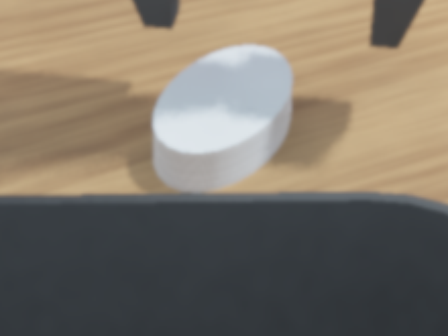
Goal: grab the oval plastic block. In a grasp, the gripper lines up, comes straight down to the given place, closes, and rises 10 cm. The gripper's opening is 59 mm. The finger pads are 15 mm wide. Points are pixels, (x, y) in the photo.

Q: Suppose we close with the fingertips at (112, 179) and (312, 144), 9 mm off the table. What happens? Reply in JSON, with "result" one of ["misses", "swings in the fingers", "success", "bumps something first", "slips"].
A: {"result": "slips"}
